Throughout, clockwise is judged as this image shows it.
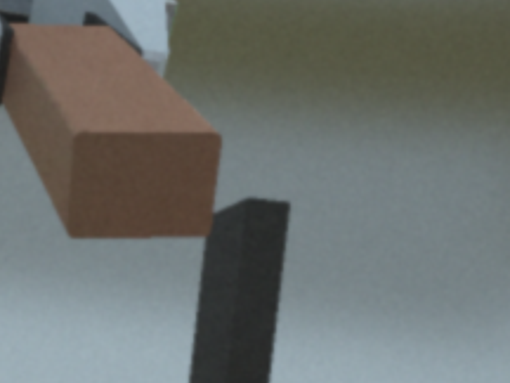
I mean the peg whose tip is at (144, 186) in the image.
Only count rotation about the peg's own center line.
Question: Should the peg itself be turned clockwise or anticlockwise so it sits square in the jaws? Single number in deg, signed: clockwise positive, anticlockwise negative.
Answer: 8

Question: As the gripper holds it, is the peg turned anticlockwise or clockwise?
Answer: anticlockwise
